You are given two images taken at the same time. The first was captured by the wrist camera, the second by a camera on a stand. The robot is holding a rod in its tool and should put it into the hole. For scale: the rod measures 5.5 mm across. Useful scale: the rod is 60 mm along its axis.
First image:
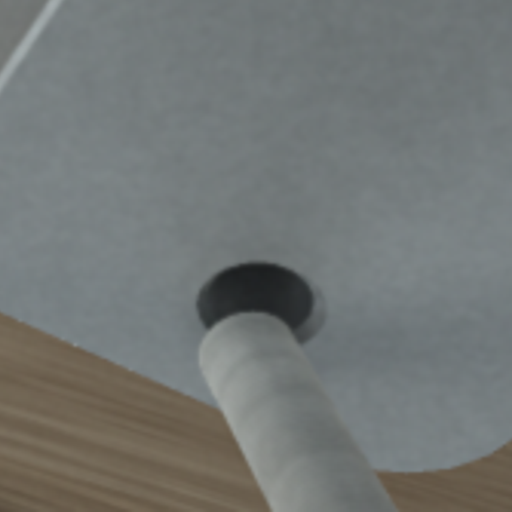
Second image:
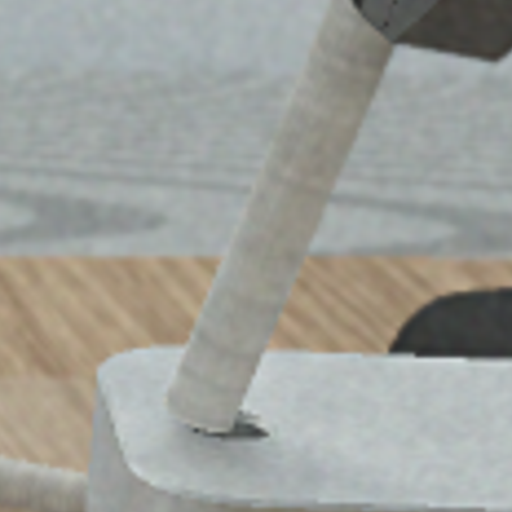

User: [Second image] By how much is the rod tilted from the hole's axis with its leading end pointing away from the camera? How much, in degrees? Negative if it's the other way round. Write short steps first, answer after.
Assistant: If it were straight, the rod would be seen about 72° from end-on
It's seen about 67° from end-on
Its back end leans 72 - 67 = 5° towards the camera, so its leading end points away from the camera
So: 5
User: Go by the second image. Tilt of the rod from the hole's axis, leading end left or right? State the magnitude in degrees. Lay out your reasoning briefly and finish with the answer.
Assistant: Leading end at (197,413)
30 mm back along its center line: (352,47)
If it were straight, that would be at (237,11)
The difference has a component of 117.8 px right
At about 14.3 px/mm, that's 117.8 / 14.3 = 8.2 mm
Its back end leans asin(8.2 / 30) = 16° that way, so its leading end points left
So: Left, 16°
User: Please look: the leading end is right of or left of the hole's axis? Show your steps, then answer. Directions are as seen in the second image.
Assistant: Leading end at (197,413), hole at (230,424)
Gap along the axis ≈ 1.0 mm
Pushed straight in, it lands at (196,425)
Its miss has a component of 34.1 px left
Scale that way ≈ 13.47 px/mm
Offset = 34.1 / 13.47 = 2.5 mm
So: Left
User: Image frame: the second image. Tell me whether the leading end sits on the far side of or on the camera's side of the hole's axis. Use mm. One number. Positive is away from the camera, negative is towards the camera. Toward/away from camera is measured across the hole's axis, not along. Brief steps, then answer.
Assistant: The second image: leading end at (197,413), hole at (230,424)
The first image: leading end at (246,352), hole at (261,307)
Let g be the gap along the axis, d the offset away from the second image's camera, and s the offset to the right in the second image
s ≈ -2.5 mm
In the second image it looks 0.6 mm out along the axis: 0.95 g + 0.31 d = 0.6
In the first image it looks 2.4 mm out along the axis: 0.72 g - 0.49 d - 0.49 s = 2.4
Solving: g = 1.0 mm, d = -1.0 mm
So: -1.0
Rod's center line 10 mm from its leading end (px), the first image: (316,478)
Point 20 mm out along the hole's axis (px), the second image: (257,162)
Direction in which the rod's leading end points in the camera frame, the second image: [-0.31, 0.83, 0.47]
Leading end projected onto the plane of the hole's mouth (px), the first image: (245,339)
